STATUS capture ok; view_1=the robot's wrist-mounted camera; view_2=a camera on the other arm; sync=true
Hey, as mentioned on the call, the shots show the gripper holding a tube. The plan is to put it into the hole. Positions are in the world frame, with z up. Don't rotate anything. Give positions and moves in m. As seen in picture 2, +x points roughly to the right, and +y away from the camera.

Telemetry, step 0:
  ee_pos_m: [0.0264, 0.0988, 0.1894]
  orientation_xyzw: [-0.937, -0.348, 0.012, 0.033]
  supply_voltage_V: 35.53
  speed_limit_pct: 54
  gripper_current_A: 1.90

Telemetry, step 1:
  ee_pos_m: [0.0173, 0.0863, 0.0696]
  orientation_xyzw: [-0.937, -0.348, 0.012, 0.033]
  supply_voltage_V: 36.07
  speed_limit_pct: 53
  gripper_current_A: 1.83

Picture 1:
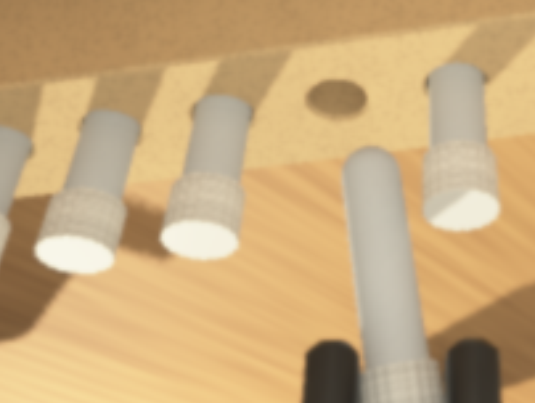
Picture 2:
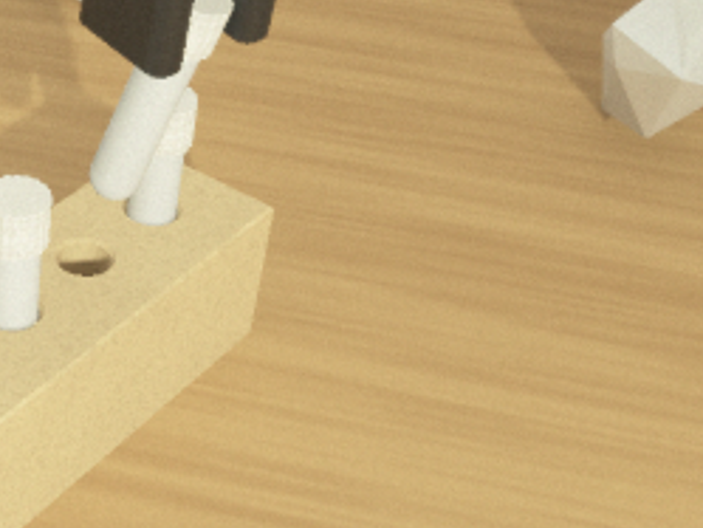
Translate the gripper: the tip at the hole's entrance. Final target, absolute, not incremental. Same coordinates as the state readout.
[0.0145, 0.0820, 0.0595]
